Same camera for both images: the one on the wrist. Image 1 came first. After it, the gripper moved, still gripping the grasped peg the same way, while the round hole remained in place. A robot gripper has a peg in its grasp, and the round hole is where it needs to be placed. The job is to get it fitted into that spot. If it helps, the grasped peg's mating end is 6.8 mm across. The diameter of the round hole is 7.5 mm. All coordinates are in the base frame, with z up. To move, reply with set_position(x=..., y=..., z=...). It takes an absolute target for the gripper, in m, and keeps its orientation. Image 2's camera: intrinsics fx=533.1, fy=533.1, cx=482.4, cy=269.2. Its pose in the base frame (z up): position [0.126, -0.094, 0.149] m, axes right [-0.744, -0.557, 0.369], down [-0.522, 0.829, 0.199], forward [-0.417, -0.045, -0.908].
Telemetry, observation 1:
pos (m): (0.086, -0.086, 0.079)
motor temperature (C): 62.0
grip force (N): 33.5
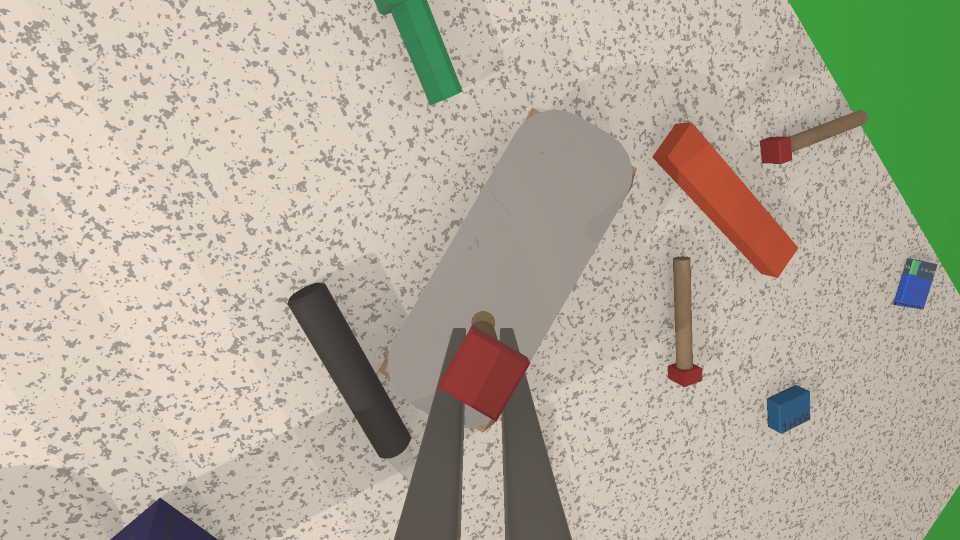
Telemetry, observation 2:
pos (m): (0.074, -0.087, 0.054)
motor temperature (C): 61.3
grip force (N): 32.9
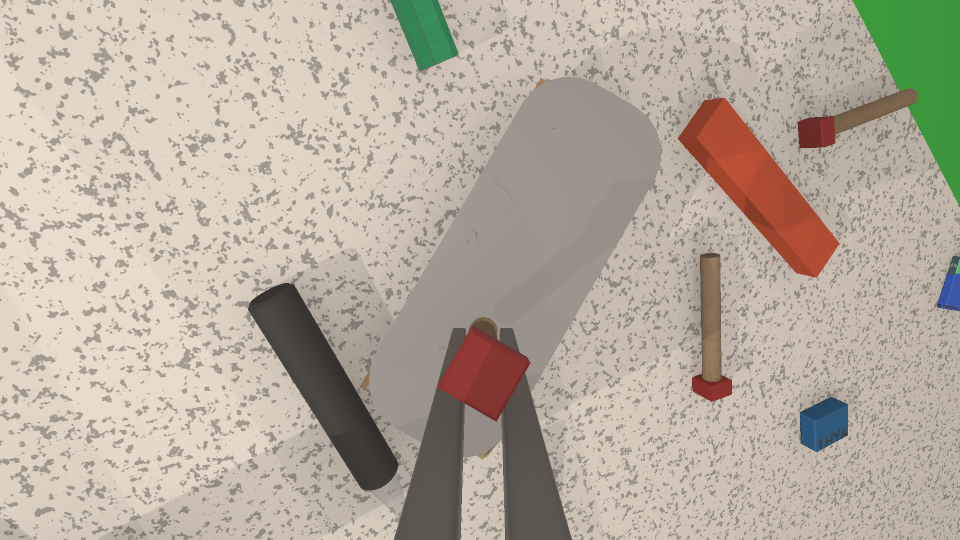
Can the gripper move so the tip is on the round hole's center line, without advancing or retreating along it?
set_position(x=0.074, y=-0.087, z=0.054)
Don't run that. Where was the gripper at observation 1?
(0.086, -0.086, 0.079)
